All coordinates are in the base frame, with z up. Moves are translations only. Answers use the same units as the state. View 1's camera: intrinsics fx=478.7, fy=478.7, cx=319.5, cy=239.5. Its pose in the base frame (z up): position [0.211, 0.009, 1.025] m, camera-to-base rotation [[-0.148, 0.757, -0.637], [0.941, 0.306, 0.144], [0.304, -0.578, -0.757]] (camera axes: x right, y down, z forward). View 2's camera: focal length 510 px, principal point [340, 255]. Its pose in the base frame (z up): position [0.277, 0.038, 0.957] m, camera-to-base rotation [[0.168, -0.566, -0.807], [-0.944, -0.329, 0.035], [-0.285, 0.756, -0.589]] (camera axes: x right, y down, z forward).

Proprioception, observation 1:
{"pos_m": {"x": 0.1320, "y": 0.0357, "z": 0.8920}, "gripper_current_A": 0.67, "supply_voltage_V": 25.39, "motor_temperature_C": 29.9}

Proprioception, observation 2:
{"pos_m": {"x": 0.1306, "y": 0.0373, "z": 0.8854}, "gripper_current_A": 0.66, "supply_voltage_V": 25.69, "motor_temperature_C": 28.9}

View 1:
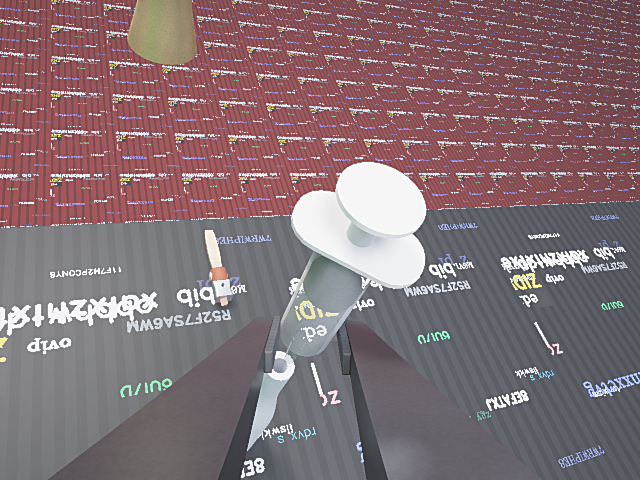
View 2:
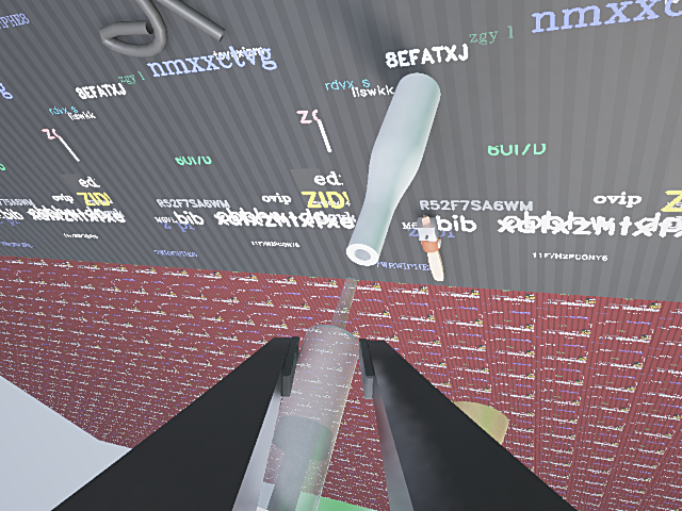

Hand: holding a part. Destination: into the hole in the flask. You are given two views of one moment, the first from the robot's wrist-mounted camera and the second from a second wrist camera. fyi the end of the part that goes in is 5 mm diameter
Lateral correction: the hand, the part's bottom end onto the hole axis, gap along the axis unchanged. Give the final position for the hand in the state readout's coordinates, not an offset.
{"x": 0.1276, "y": 0.0367, "z": 0.8854}
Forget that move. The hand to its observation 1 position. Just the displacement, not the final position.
{"x": 0.0014, "y": -0.0016, "z": 0.0066}
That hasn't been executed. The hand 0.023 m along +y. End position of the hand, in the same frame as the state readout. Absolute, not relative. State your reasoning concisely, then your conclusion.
Now at {"x": 0.1306, "y": 0.0373, "z": 0.8854}
Move by {"x": 0.0000, "y": 0.0230, "z": 0.0000}
x: 0.1306 + 0.0000 = 0.1306
y: 0.0373 + 0.0230 = 0.0603
z: 0.8854 + 0.0000 = 0.8854
Answer: {"x": 0.1306, "y": 0.0603, "z": 0.8854}
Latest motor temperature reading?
28.9 C
